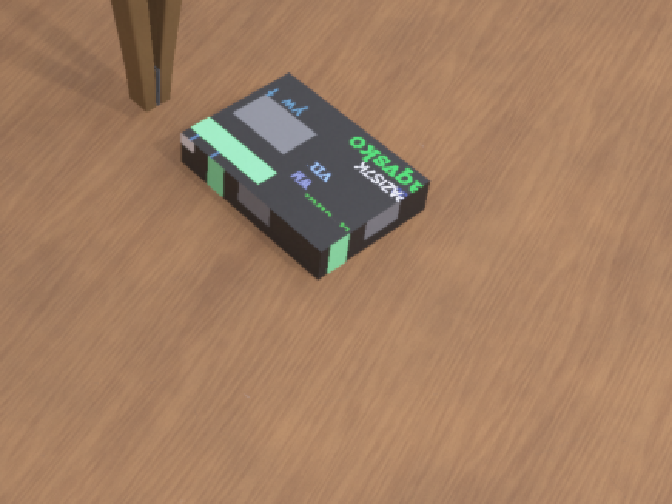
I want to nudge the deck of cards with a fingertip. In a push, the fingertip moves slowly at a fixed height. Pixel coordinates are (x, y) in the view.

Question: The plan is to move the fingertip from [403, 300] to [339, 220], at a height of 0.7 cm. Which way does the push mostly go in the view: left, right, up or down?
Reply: up

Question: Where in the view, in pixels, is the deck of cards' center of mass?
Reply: [302, 171]

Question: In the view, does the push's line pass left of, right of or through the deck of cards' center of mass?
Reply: Through it

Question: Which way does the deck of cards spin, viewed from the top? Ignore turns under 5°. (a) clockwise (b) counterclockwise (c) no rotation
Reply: c
